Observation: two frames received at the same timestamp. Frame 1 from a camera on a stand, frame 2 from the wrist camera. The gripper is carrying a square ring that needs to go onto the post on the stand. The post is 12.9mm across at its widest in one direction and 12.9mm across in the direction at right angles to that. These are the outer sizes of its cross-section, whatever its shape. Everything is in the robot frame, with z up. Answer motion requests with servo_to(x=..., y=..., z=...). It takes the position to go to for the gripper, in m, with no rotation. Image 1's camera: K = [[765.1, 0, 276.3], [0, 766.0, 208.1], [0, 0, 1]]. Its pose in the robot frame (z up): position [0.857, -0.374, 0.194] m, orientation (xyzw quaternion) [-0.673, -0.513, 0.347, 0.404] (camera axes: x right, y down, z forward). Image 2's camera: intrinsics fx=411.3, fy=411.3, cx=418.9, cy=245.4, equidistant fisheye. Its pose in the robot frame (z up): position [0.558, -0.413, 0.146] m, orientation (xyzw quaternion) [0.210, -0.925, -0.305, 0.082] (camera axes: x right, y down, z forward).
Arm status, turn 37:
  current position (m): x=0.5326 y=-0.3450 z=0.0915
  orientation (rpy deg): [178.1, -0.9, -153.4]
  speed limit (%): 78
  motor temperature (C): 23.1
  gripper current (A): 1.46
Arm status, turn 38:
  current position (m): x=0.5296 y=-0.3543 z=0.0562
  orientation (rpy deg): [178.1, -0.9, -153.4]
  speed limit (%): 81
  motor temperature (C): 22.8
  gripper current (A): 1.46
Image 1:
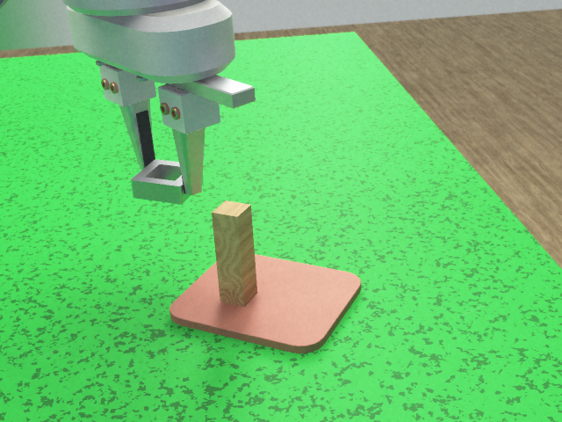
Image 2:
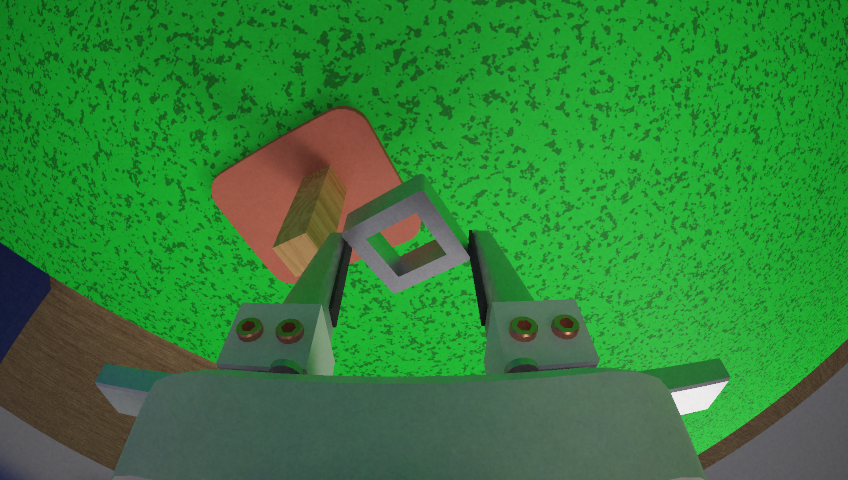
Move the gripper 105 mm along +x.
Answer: servo_to(x=0.6346, y=-0.3543, z=0.0562)

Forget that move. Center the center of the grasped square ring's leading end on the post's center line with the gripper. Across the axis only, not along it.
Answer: servo_to(x=0.5541, y=-0.3297, z=0.0562)

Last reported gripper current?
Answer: 1.46 A
